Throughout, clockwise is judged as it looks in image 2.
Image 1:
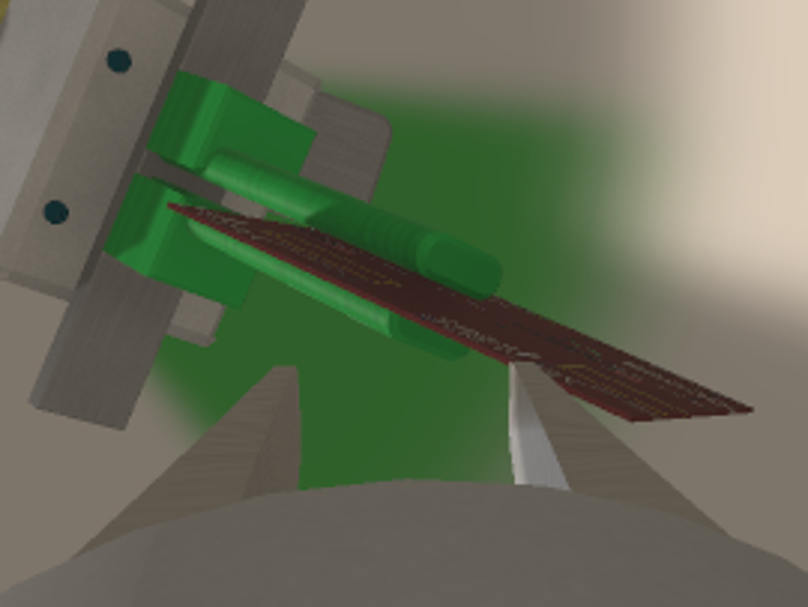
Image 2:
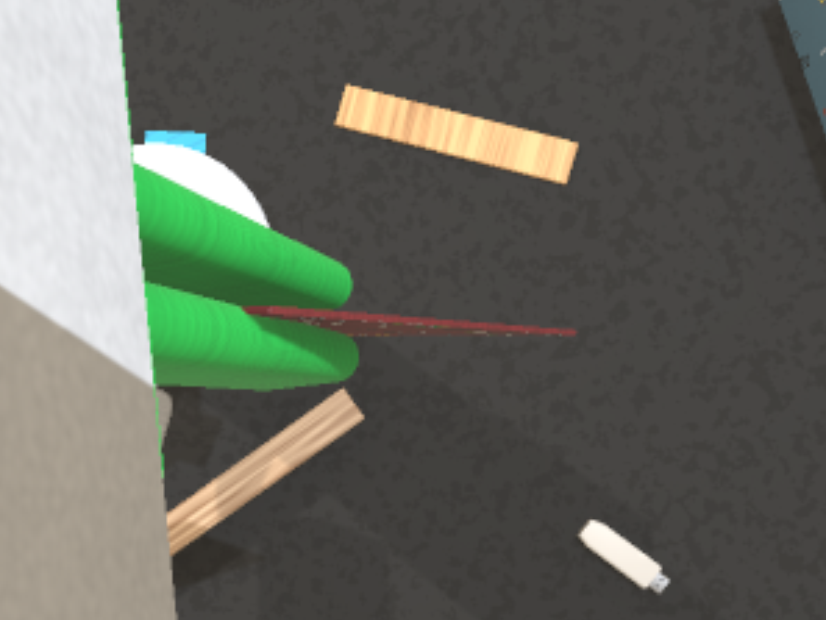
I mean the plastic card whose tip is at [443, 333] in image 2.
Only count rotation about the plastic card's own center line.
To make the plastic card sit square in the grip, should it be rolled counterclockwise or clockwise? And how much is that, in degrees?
8 degrees counterclockwise
